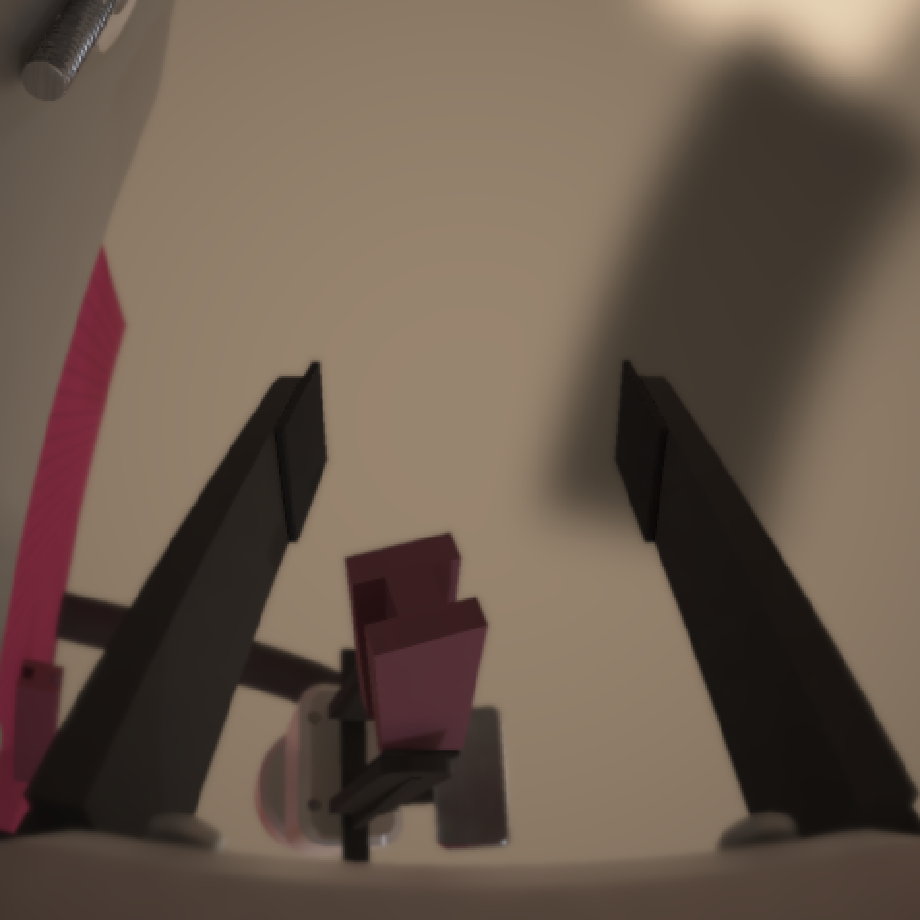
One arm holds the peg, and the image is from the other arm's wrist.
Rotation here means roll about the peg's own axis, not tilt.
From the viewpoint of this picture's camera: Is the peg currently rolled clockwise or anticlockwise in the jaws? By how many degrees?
15° anticlockwise

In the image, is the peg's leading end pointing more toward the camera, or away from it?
Toward

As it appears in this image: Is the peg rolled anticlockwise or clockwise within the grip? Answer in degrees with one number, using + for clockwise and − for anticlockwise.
-15

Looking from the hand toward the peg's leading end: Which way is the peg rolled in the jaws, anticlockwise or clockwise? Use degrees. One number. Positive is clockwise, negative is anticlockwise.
15
